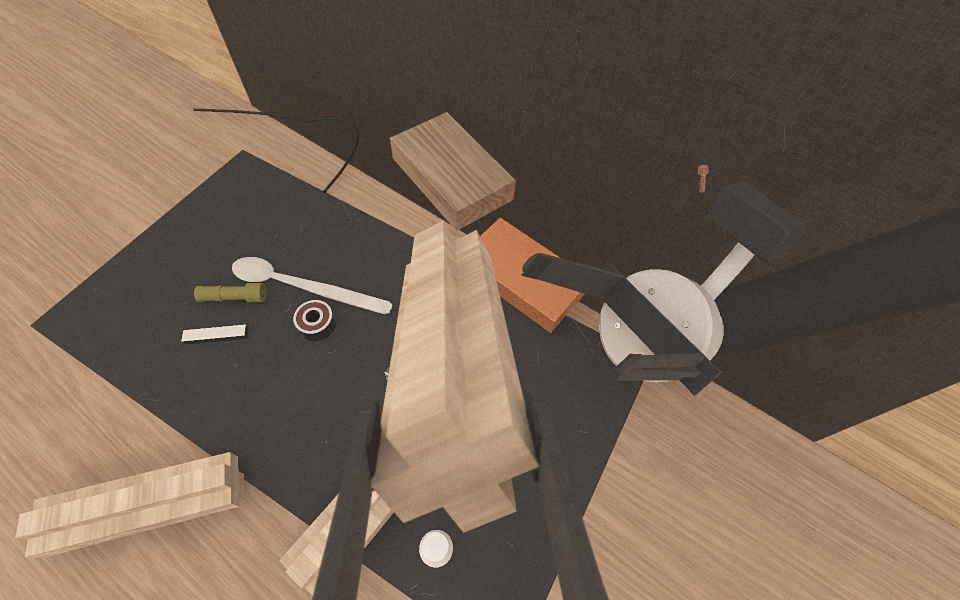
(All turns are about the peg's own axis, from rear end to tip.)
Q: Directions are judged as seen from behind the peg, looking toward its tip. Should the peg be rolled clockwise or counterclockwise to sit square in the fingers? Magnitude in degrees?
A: clockwise, 26.7 degrees

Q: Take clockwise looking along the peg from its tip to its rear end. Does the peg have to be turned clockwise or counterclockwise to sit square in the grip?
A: counterclockwise

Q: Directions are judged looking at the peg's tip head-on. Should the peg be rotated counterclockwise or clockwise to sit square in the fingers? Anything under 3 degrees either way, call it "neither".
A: counterclockwise
